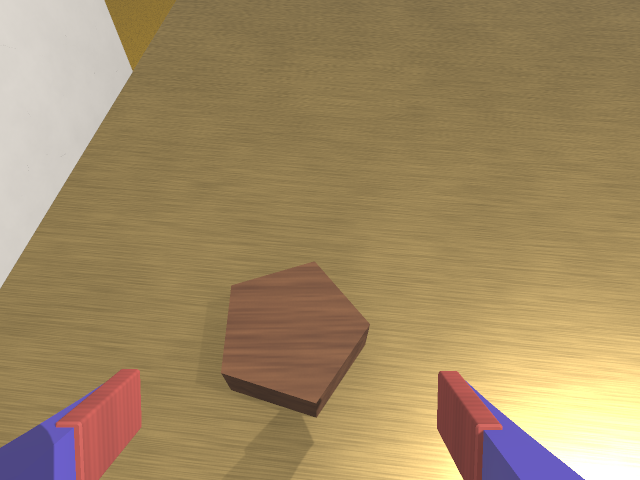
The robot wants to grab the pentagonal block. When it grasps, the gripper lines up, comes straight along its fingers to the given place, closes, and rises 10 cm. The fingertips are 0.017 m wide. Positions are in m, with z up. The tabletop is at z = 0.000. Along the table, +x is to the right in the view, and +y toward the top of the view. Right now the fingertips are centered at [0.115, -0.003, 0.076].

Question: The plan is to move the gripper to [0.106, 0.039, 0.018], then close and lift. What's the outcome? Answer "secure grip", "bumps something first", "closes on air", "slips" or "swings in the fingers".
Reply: secure grip

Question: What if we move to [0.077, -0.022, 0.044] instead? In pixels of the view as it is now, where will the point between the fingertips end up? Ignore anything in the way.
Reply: [186, 479]

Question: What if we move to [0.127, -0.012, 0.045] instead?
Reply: [327, 448]
